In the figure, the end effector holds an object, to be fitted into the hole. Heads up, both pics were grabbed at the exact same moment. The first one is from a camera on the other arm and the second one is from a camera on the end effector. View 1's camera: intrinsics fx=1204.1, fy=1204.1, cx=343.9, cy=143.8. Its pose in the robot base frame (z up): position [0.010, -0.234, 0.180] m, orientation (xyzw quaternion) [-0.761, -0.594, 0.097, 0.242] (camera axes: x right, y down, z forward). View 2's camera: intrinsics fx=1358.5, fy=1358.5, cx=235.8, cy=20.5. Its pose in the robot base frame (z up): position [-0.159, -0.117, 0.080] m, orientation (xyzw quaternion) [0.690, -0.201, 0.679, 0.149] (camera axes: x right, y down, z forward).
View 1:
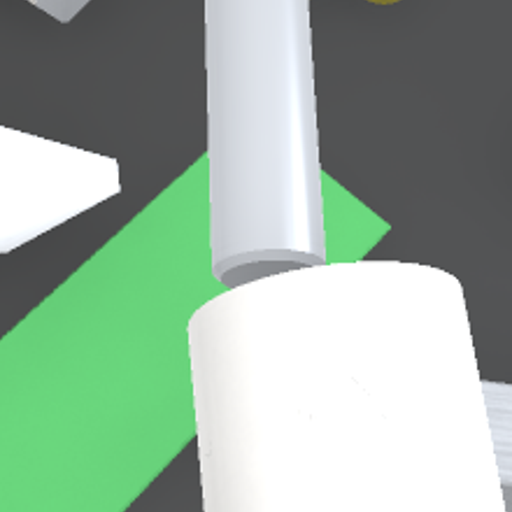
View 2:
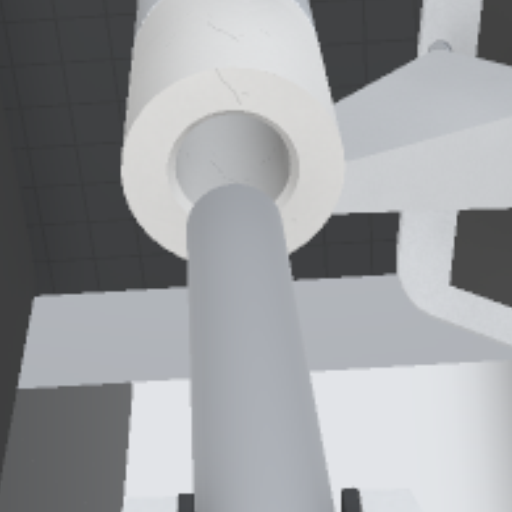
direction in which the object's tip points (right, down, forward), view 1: [0.07, 0.90, -0.43]
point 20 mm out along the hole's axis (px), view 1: [299, 127]

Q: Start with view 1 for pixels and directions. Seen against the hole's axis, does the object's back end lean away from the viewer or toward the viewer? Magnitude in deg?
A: 1° toward
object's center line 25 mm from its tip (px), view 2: [245, 335]
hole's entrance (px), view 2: [233, 170]
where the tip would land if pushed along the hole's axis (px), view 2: [233, 207]
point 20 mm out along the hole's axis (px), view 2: [238, 259]
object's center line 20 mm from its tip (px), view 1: [261, 94]
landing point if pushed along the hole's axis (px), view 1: [274, 318]
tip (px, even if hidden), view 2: [234, 225]
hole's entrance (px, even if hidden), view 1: [326, 313]
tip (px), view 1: [269, 277]

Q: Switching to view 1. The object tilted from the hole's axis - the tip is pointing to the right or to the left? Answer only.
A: left

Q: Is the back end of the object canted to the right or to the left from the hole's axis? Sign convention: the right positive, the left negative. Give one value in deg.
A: 4

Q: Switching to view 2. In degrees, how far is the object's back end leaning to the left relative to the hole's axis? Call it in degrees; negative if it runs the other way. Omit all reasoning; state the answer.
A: -1
